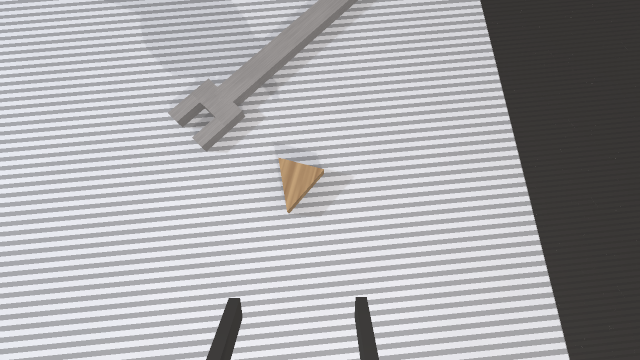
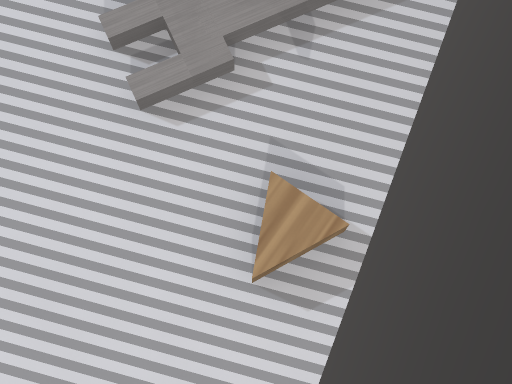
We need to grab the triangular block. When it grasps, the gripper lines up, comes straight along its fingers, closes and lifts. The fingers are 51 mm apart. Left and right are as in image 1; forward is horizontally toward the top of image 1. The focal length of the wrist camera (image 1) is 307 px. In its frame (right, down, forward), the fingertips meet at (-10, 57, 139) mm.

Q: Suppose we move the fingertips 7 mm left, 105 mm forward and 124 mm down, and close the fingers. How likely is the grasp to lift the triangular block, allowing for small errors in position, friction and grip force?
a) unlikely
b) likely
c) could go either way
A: a

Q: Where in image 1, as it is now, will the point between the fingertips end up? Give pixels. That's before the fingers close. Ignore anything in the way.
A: (302, 159)

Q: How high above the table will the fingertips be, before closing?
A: 24 mm

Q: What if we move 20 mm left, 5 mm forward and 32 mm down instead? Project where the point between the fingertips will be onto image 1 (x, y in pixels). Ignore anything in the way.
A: (266, 286)

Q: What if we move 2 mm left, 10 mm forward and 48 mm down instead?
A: (300, 273)
